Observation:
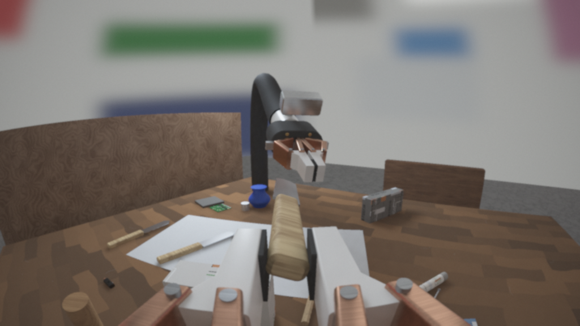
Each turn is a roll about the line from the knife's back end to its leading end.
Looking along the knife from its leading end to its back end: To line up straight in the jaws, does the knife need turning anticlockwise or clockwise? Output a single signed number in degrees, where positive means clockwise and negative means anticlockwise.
+19.2
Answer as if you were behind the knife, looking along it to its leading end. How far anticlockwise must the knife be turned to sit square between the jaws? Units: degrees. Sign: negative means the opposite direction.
+19.2
